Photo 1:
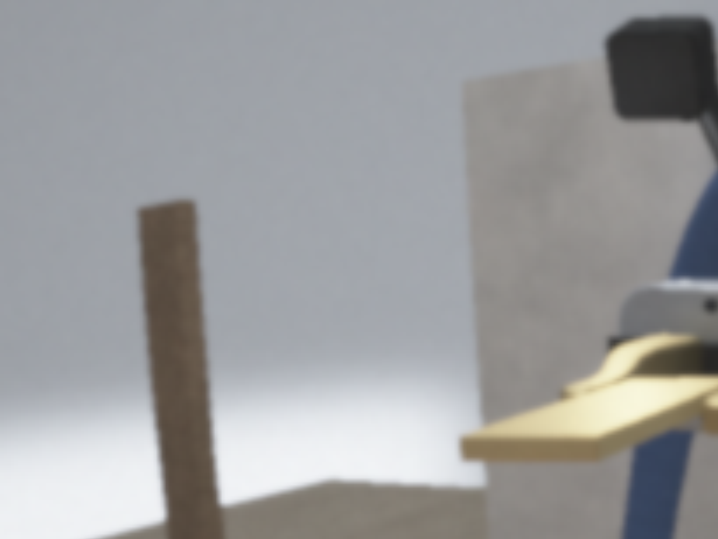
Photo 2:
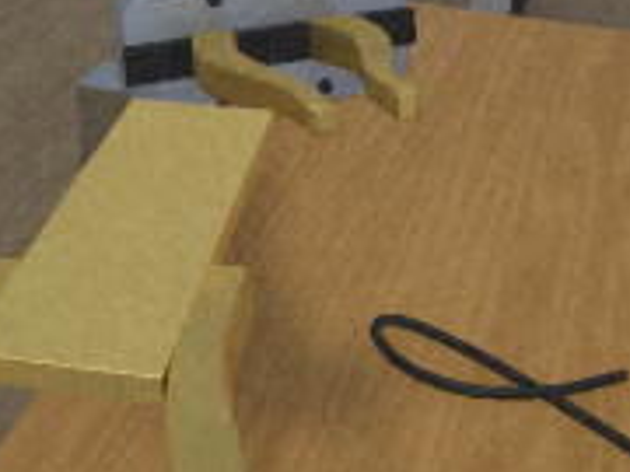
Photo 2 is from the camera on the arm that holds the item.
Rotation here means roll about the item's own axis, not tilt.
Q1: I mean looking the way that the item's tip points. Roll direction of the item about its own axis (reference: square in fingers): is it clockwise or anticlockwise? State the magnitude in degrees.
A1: 5° clockwise
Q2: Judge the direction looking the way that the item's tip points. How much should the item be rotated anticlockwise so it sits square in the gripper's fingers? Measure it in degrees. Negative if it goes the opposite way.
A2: 5
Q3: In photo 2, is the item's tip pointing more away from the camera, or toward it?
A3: Away
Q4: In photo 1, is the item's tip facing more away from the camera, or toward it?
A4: Toward
